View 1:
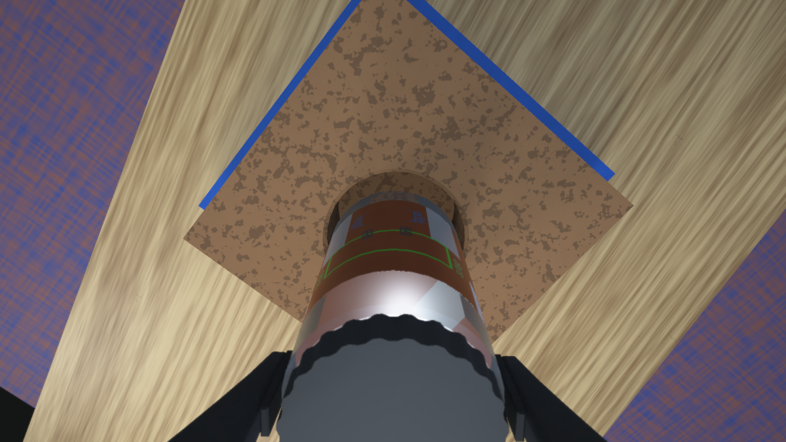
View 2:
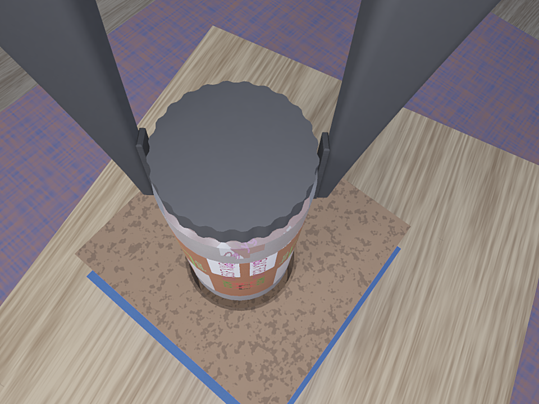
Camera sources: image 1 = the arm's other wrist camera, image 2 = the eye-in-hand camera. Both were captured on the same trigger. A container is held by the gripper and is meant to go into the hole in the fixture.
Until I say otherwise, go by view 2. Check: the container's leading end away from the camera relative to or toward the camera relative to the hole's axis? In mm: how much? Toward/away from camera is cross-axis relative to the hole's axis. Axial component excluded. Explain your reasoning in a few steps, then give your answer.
View 2: leading end at (240, 251), hole at (241, 253)
View 1: leading end at (394, 251), hole at (395, 240)
Let g be the gap along the axis, d the offset away from view 2's camera, and s the offset to the right in view 2
s ≈ -0.5 mm
In view 2 it looks 1.5 mm out along the axis: 0.26 g + 0.97 d = 1.5
In view 1 it looks 5.4 mm out along the axis: 0.35 g - 0.93 d - 0.09 s = 5.4
Solving: g = 11.3 mm, d = -1.5 mm
Answer: Toward, 1.5 mm
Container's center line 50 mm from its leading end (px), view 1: (394, 299)
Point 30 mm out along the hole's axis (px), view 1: (395, 263)
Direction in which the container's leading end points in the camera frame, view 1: [0.01, -0.32, 0.95]
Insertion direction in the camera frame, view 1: [0.01, -0.32, 0.95]
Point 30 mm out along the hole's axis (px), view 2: (240, 240)
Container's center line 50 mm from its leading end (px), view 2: (239, 224)
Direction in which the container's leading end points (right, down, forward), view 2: [-0.06, 0.38, 0.92]
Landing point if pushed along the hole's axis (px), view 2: (241, 255)
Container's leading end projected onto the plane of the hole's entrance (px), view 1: (395, 243)
